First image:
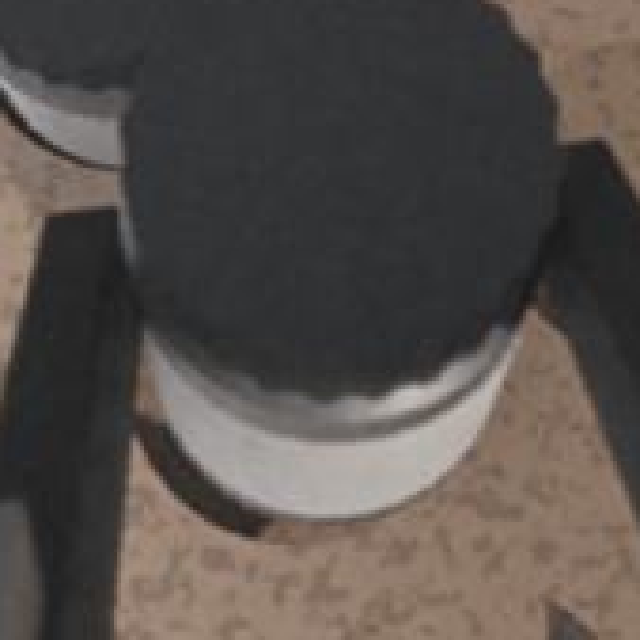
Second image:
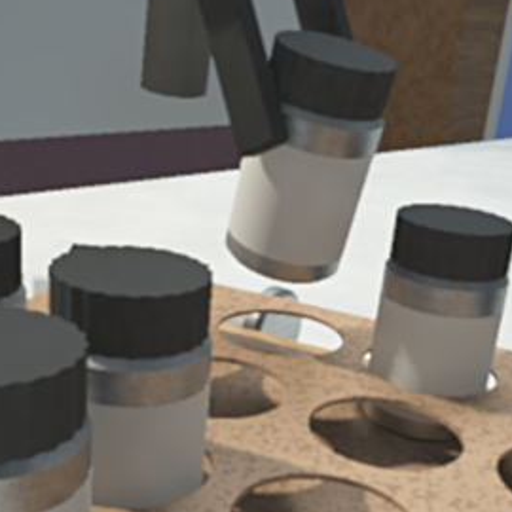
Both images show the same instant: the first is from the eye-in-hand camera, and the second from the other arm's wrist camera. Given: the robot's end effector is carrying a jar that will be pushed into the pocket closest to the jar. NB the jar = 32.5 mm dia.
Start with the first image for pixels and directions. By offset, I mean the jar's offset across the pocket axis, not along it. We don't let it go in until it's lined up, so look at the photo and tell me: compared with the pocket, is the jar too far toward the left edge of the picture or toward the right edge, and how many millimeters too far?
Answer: Toward the right edge, 3.0 mm
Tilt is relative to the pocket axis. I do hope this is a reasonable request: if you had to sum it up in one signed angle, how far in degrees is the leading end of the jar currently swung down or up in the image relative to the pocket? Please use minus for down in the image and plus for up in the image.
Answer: -11°
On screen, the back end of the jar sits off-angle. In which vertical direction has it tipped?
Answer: Up
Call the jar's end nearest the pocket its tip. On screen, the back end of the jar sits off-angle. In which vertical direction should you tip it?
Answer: Down
